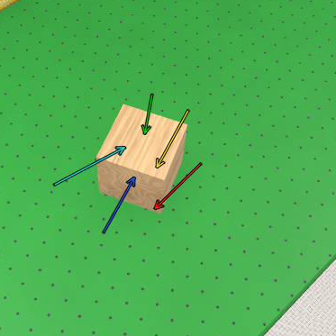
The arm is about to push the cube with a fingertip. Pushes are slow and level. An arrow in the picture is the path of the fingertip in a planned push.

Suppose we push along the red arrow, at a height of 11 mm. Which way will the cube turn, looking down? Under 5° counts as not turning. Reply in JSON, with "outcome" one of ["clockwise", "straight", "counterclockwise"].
{"outcome": "clockwise"}
